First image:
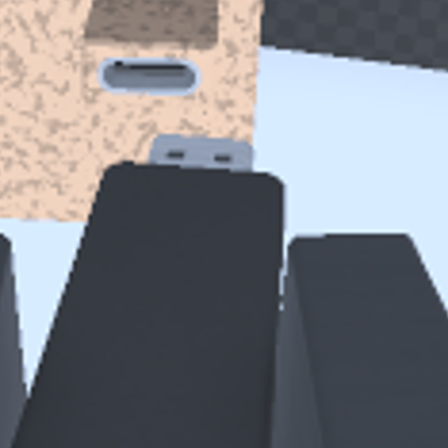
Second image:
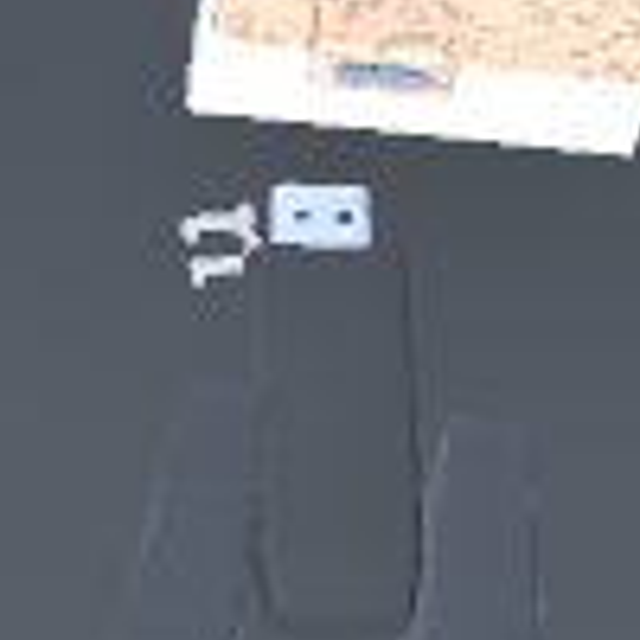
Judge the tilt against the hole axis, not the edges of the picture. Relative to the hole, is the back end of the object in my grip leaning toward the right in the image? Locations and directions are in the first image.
No
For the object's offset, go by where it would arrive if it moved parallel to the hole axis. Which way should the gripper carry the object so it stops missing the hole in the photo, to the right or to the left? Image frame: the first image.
It should carry it to the left.
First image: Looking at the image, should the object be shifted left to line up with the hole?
Yes
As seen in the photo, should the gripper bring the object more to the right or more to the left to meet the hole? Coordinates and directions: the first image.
It should bring it more to the left.
